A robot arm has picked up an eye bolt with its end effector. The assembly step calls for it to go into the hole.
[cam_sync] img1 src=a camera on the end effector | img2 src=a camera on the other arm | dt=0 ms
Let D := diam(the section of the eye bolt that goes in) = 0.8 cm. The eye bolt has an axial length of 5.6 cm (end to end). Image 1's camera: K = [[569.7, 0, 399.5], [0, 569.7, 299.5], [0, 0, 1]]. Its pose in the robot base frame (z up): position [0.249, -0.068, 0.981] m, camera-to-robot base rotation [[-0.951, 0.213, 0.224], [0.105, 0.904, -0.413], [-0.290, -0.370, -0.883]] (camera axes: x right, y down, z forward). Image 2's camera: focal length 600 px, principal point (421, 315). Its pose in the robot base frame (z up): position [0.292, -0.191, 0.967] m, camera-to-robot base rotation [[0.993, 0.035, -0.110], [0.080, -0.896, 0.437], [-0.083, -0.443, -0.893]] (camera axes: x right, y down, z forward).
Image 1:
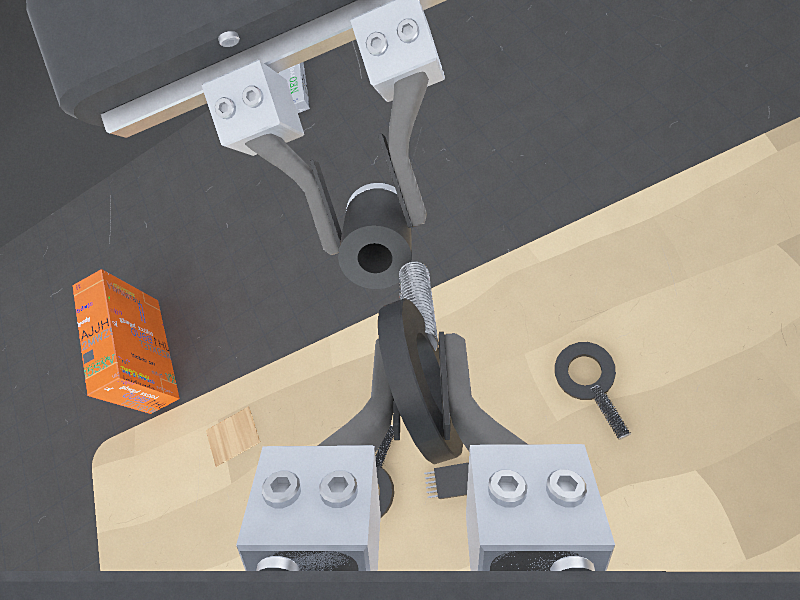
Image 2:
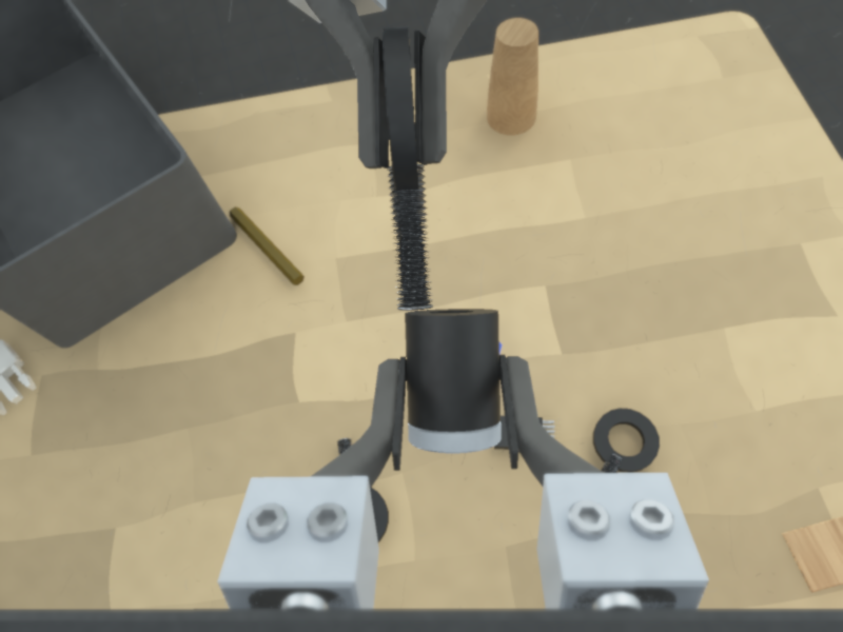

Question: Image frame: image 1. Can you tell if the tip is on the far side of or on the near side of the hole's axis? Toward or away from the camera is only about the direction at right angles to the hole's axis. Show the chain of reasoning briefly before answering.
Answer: Image 1: tip at (413, 274), hole at (375, 258)
Image 2: tip at (415, 308), hole at (451, 311)
Let g be the gap along the axis, d the offset away from image 1's camera, and s the offset to the right in image 1
s ≈ 10.0 mm
In image 1 it looks 3.1 mm out along the axis: 0.52 g + 0.85 d - 0.06 s = 3.1
In image 2 it looks 0.8 mm out along the axis: 1.0 g + 0.06 d + 0.03 s = 0.8
Solving: g = 0.2 mm, d = 4.2 mm
So: Far side

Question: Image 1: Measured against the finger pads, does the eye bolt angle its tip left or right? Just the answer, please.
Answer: Left

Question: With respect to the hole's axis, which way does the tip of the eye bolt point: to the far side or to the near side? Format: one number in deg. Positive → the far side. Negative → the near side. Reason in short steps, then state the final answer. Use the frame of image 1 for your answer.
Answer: Tip at (413, 274)
50 mm back along its center line: (425, 415)
If it were straight, that would be at (418, 421)
The difference has a component of 5.8 px to the near side
At about 3.84 px/mm, that's 5.8 / 3.84 = 1.5 mm
Its back end leans asin(1.5 / 50) = 2° that way, so its tip points to the far side
So: 2

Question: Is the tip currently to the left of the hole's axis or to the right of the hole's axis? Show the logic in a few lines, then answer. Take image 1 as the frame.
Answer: Tip at (413, 274), hole at (375, 258)
Gap along the axis ≈ 0.3 mm
Pushed straight in, it lands at (413, 273)
Its miss has a component of 39.3 px right
Scale that way ≈ 3.95 px/mm
Offset = 39.3 / 3.95 = 9.9 mm
So: Right

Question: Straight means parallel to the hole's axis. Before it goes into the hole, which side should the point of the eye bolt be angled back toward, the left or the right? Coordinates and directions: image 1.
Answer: It should be angled back toward the right.
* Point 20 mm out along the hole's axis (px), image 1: (371, 304)
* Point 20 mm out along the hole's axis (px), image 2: (448, 209)
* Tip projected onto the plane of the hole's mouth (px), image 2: (415, 310)
